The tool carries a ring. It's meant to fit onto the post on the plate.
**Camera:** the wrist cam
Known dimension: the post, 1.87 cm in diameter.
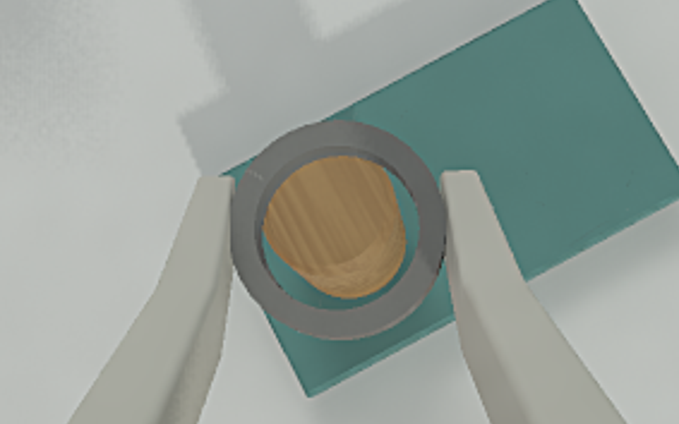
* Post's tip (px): (326, 206)
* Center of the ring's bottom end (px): (341, 234)
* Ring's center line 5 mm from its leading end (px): (337, 228)
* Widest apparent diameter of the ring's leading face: 210 px
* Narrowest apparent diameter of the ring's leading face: 206 px
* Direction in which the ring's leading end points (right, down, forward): [0.09, 0.22, 0.97]
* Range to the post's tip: 17.9 cm
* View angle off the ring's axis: 9°
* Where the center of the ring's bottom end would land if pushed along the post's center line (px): (352, 251)
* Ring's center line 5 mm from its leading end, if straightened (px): (337, 228)
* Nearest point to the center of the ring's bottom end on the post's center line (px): (312, 185)
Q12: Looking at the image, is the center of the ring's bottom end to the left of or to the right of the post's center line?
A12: Right
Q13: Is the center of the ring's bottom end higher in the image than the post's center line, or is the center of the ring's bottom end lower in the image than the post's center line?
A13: Lower
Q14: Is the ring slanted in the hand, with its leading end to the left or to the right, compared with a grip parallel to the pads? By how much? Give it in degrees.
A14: Right, 5°
